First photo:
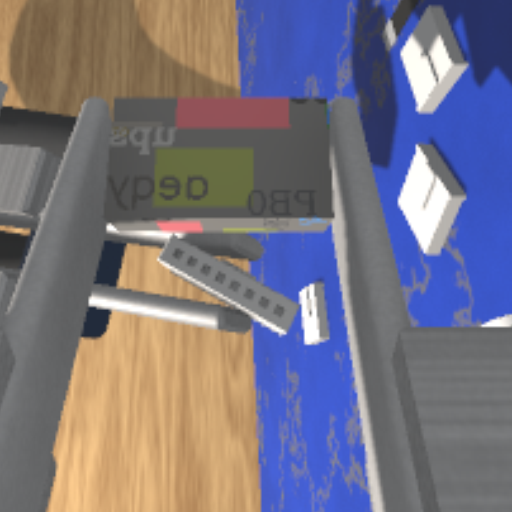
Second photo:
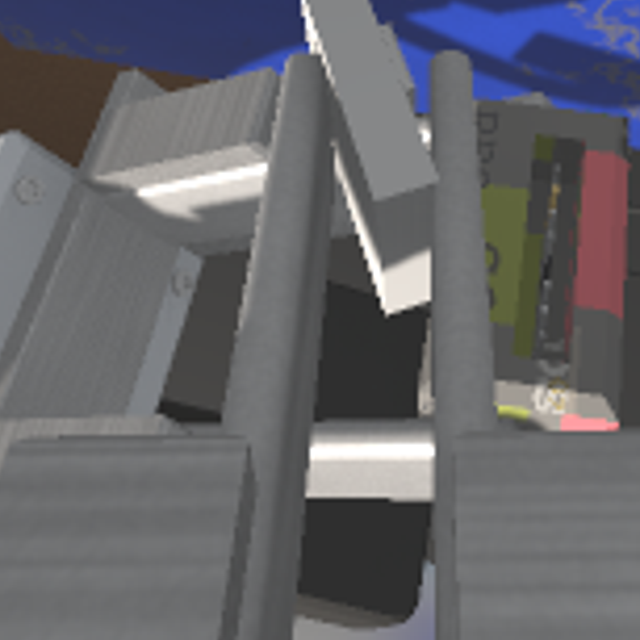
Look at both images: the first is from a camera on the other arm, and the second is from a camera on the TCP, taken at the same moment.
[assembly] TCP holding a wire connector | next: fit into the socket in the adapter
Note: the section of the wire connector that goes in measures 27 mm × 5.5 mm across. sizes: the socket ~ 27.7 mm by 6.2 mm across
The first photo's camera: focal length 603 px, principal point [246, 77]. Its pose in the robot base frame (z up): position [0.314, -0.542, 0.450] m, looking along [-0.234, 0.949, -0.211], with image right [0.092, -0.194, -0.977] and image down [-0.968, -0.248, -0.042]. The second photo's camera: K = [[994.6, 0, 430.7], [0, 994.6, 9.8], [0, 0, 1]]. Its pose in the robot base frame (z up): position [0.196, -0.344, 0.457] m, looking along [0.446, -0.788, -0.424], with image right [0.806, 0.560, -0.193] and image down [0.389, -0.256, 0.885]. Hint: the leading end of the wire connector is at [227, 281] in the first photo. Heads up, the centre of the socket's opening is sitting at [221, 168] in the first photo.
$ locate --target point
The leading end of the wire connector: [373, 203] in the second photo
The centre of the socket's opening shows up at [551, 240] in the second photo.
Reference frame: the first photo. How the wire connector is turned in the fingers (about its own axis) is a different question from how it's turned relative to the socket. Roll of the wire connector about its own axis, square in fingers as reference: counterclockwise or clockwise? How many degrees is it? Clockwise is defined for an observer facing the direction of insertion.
Counterclockwise, 19°
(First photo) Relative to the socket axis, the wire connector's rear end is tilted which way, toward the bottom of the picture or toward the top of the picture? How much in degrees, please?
Up, 1°
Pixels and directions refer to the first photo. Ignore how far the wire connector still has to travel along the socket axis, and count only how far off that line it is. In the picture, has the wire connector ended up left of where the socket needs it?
No
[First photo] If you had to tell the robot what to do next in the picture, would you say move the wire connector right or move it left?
I'd say move it left.
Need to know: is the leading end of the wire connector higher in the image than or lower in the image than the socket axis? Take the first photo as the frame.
Lower
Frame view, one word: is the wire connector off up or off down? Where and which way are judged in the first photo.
down
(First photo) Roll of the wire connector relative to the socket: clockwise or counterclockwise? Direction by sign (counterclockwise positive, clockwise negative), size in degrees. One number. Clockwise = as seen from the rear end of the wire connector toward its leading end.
28
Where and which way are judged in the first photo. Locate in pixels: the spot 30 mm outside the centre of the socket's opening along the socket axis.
[225, 201]
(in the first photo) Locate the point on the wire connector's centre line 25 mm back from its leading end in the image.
[230, 289]
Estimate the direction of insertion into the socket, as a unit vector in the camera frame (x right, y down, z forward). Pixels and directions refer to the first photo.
[0.00, -0.40, -0.92]
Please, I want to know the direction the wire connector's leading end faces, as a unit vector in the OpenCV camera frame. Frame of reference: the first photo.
[0.00, -0.38, -0.92]
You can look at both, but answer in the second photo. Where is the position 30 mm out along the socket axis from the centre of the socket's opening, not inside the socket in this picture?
[577, 97]
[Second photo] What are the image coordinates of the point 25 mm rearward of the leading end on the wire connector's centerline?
[362, 85]
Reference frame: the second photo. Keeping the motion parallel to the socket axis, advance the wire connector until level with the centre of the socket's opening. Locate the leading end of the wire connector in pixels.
[373, 204]
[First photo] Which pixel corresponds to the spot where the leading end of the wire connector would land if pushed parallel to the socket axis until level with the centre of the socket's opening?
[227, 281]
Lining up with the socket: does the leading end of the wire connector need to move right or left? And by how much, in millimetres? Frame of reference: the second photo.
Right, 20.8 mm
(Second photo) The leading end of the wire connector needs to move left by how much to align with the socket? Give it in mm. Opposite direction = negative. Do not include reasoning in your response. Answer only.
-20.8
